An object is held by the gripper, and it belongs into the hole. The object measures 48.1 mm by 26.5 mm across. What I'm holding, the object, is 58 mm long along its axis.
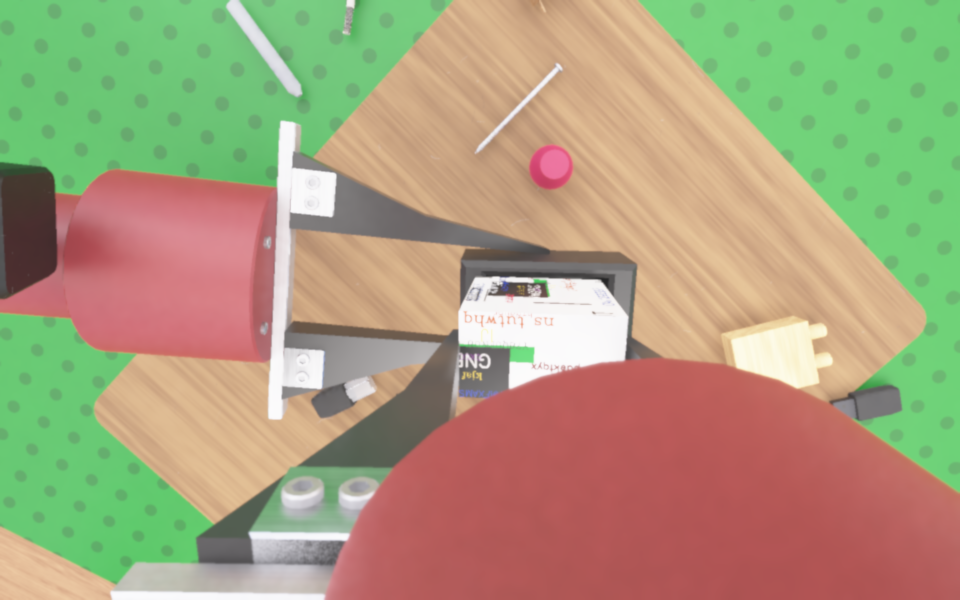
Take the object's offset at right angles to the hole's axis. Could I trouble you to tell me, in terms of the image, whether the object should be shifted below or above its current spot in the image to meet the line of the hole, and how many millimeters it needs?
Below, 0.9 mm
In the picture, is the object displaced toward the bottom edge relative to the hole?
No
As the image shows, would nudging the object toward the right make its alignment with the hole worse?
No
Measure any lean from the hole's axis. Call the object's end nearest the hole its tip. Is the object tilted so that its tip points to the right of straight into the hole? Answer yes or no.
yes
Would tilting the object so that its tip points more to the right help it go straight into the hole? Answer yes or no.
no
